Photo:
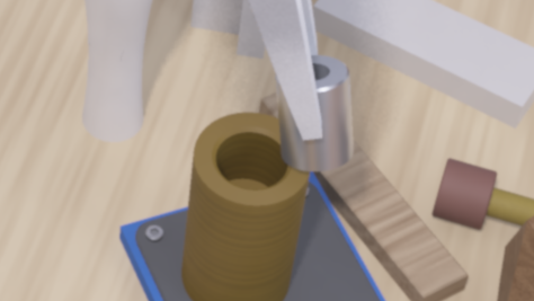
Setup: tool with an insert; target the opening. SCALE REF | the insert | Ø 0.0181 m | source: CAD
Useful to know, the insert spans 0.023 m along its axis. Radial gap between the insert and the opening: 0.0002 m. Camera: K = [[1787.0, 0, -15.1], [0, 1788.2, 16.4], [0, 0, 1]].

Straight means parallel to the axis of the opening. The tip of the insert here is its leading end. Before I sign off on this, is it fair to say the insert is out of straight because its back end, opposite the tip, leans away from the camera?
Yes

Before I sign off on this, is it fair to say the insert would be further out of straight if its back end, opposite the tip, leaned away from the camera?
Yes

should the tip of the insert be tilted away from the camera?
yes

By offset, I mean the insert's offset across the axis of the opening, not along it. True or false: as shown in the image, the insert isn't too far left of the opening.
True

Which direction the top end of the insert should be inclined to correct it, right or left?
It should be inclined to the right.

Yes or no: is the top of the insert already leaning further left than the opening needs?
yes
